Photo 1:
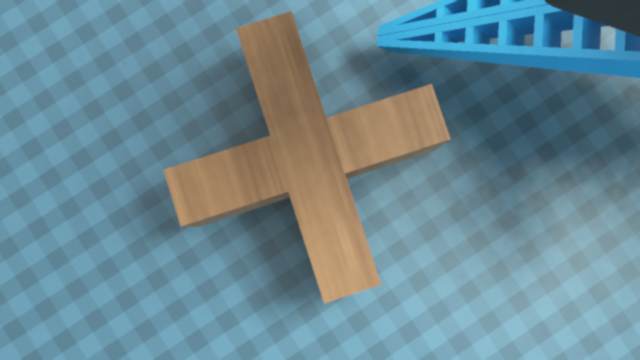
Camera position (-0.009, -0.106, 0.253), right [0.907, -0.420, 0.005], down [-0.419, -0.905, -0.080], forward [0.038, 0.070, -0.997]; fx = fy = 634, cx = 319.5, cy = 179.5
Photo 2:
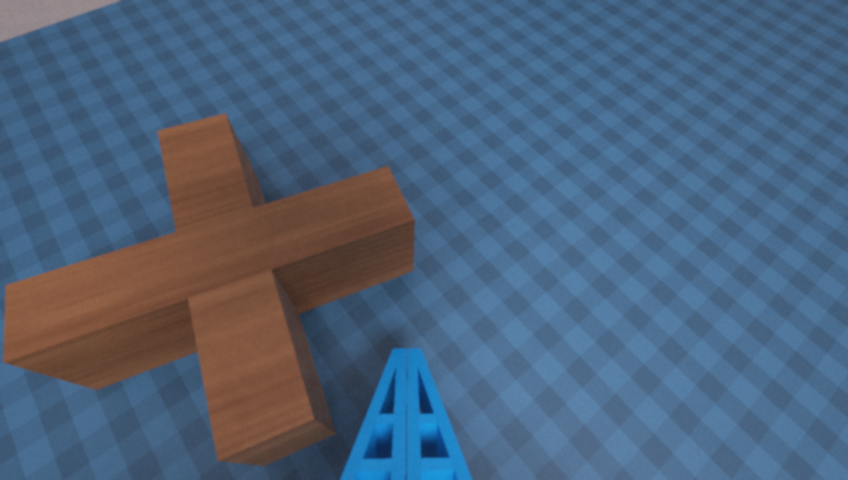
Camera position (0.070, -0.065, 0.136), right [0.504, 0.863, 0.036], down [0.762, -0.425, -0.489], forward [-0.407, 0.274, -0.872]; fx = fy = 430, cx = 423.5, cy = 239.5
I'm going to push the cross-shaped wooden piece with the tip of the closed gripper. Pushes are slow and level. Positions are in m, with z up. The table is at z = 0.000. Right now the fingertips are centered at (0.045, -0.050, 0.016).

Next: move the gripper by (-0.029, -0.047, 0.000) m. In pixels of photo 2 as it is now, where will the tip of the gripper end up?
(205, 354)

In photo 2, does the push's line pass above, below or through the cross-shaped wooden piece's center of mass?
Below it

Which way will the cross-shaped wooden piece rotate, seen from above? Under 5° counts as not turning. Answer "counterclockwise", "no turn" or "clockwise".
clockwise

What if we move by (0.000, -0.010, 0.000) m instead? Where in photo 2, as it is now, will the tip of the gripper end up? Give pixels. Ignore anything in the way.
(374, 380)
